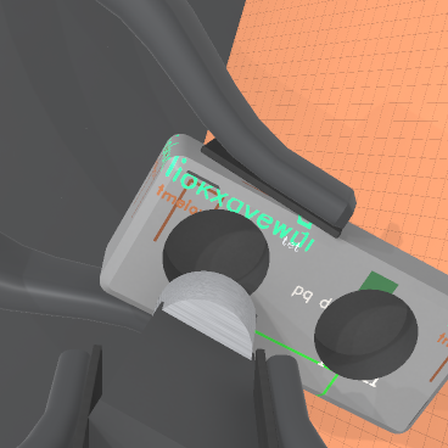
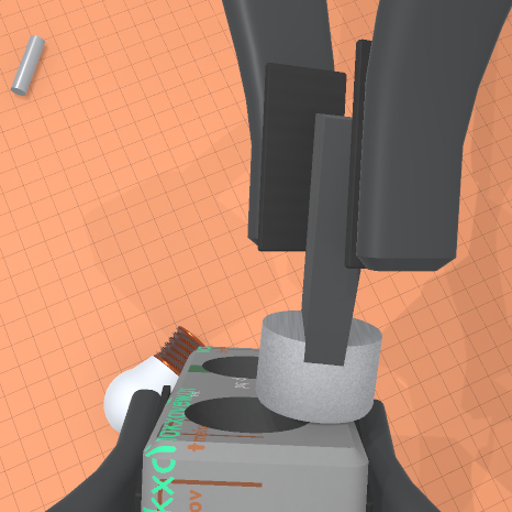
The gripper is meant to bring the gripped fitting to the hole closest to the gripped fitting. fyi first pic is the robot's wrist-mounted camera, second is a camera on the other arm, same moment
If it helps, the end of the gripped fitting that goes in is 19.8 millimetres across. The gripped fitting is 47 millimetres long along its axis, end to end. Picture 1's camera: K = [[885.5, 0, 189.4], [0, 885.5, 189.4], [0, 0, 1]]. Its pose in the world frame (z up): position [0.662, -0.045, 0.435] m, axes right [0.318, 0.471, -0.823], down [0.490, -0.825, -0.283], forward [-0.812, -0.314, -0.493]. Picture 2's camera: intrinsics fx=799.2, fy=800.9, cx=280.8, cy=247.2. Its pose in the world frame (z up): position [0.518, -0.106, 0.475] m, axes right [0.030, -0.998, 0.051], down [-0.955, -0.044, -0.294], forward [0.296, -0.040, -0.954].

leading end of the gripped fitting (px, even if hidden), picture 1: [206, 314]
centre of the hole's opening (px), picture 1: [216, 258]
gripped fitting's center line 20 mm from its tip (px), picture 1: [193, 368]
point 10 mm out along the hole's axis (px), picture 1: [217, 282]
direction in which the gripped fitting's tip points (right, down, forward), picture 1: [0.13, -0.35, 0.93]
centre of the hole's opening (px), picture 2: [248, 413]
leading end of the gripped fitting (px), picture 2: [313, 400]
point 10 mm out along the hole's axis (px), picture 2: [251, 352]
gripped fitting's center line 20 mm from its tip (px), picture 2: [327, 284]
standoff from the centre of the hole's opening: 1.6 mm
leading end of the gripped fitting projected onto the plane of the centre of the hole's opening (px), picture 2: [313, 409]
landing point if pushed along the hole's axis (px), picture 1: [206, 310]
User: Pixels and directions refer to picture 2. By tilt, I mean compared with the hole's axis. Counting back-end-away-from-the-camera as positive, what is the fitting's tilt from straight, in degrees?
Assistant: -7 degrees
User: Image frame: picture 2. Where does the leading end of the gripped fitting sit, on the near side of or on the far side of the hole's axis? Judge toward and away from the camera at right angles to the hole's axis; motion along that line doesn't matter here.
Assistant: far side
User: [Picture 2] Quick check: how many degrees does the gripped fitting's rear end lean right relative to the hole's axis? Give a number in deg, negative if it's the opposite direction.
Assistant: 4
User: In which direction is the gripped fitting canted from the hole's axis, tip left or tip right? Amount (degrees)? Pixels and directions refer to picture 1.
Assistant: 7° right
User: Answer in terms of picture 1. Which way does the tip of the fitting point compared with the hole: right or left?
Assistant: Right
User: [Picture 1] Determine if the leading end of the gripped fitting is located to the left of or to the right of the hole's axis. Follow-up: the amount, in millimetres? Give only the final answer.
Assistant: 2.4 mm left
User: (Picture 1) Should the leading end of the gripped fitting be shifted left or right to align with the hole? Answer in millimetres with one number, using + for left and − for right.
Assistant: -2.4
